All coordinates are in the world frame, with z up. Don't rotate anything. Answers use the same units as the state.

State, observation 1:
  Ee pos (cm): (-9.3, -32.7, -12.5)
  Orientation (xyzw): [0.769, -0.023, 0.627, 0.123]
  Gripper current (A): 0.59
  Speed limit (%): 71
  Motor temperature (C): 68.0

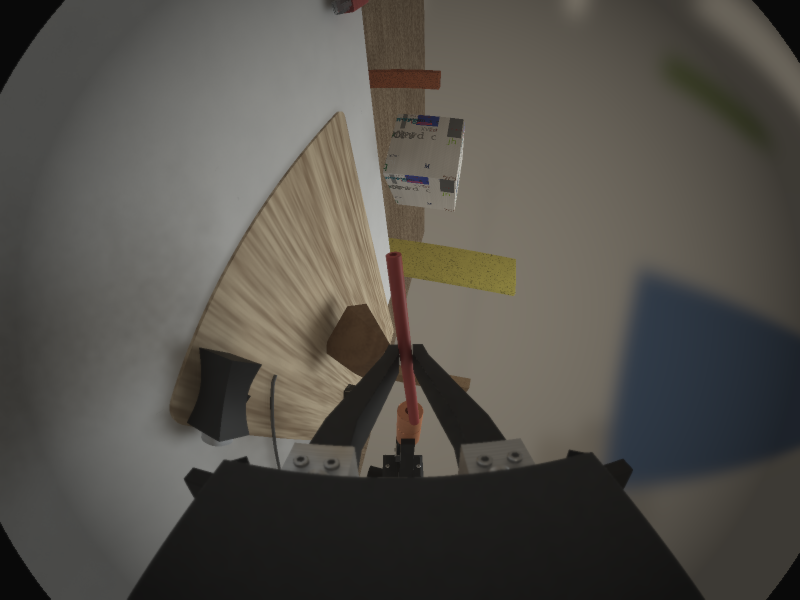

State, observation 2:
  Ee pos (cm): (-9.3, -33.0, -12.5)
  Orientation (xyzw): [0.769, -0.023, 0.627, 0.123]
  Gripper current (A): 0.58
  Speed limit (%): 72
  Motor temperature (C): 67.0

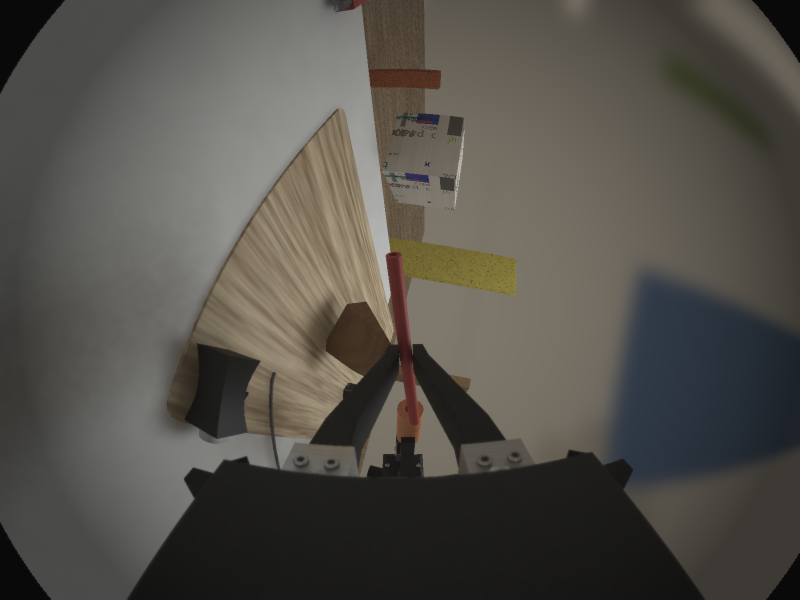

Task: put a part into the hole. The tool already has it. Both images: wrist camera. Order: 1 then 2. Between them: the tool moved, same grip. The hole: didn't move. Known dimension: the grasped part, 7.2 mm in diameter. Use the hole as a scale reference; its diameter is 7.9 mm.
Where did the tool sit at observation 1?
(-9.3, -32.7, -12.5)

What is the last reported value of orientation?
[0.769, -0.023, 0.627, 0.123]
